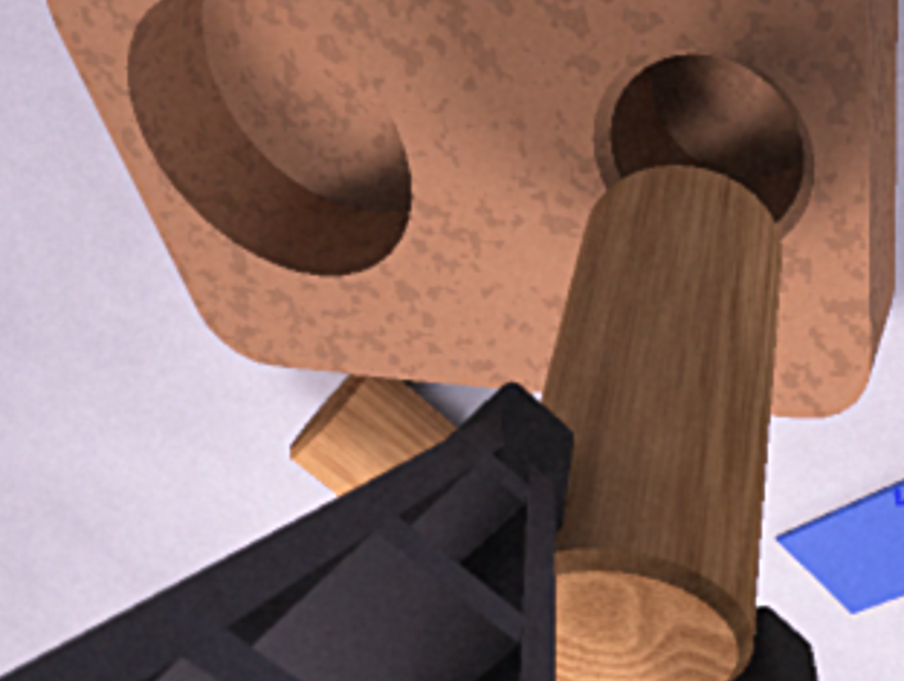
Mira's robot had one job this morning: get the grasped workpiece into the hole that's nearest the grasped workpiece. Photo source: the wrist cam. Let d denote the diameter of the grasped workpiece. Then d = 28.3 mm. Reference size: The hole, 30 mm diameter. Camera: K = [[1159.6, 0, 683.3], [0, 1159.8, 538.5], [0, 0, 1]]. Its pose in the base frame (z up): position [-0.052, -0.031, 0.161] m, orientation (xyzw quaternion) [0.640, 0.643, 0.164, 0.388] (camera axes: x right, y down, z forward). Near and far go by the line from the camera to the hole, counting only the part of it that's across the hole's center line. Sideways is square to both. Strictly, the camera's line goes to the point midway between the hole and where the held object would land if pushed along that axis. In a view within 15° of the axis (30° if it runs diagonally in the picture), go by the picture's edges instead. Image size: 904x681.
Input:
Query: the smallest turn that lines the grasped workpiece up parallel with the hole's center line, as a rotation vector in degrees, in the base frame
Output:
[11, -4, 0]
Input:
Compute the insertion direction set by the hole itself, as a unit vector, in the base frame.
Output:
[0.00, 0.00, -1.00]
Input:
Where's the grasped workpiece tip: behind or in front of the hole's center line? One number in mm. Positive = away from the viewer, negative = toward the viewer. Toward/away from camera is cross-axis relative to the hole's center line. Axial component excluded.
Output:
4
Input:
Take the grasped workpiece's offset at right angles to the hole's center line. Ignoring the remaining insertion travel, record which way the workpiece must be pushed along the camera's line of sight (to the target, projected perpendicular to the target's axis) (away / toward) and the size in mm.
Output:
Toward, 4 mm
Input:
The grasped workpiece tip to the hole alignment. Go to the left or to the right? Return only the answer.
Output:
Left
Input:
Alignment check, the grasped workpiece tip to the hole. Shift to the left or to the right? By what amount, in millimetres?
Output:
4 mm left
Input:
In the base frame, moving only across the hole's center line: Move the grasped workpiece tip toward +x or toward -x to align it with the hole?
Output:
-x
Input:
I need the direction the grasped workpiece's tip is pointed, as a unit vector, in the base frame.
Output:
[-0.07, -0.18, -0.98]
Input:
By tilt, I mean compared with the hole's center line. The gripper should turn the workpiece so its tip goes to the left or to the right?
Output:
So the tip goes to the right.
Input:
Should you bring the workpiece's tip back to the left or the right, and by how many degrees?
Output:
The right, 11°
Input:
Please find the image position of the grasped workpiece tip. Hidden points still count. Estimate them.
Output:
(683, 247)
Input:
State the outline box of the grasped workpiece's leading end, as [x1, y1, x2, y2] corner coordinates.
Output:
[595, 169, 771, 316]
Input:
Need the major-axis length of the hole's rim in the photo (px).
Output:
206
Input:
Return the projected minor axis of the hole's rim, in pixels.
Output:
176
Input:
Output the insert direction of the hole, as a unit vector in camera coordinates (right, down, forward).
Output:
[0.29, -0.71, 0.64]
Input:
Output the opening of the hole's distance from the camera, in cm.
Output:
18.0 cm
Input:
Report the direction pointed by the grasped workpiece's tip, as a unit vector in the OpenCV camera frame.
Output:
[0.10, -0.77, 0.63]
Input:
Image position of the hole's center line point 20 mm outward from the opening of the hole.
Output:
(660, 233)
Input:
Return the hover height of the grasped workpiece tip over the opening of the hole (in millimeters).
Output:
15
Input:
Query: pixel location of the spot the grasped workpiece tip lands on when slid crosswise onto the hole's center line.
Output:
(671, 214)
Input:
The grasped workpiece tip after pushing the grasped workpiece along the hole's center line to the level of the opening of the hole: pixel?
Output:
(712, 192)
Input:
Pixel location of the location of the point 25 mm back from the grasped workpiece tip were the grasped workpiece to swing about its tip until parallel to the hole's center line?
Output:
(626, 354)
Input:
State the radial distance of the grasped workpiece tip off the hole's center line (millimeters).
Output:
5
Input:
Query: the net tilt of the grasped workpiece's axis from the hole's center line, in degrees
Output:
11
